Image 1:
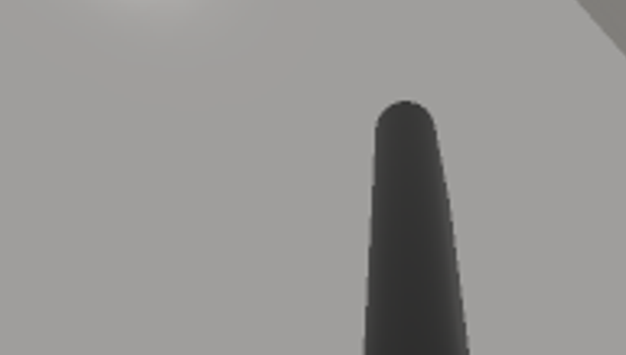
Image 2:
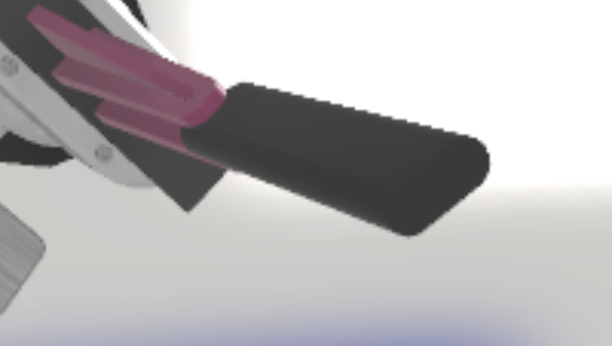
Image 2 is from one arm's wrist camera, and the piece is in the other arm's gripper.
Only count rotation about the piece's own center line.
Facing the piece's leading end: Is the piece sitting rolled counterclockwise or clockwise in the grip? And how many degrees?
Clockwise, 11 degrees
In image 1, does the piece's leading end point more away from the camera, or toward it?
Away
